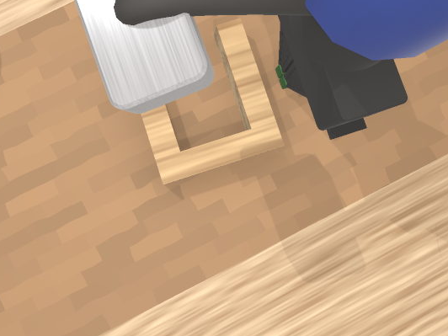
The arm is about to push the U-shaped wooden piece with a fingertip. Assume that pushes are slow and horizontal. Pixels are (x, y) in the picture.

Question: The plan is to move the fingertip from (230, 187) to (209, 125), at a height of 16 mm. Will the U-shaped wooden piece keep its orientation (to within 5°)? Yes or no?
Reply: Yes
